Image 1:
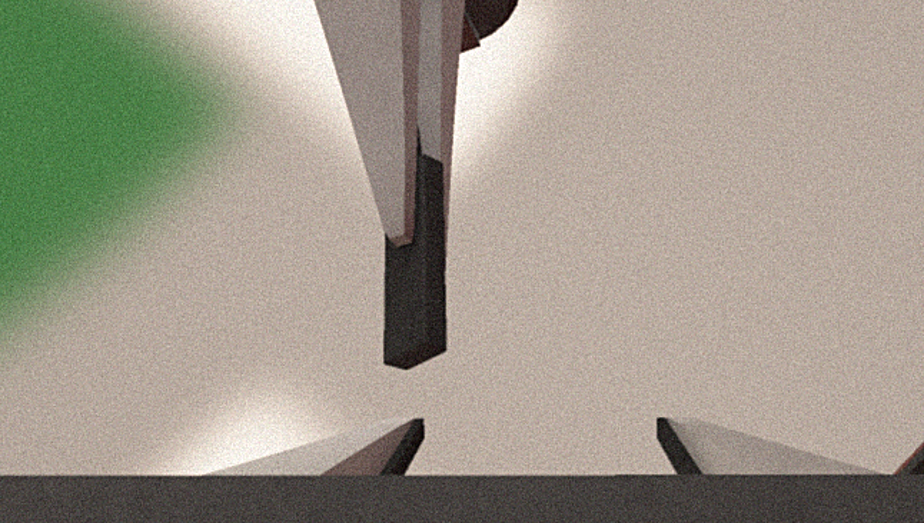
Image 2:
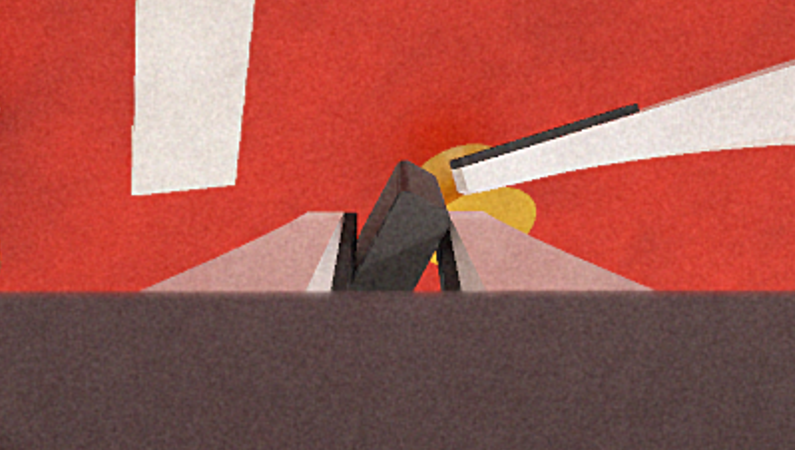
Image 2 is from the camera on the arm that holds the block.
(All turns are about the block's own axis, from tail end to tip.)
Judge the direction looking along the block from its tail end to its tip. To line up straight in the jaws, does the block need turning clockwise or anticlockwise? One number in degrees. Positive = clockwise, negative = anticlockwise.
-29

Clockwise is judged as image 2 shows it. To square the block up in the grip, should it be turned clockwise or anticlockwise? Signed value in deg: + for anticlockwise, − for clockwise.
29

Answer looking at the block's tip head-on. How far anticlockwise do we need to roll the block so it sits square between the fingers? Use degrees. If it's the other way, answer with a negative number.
-29
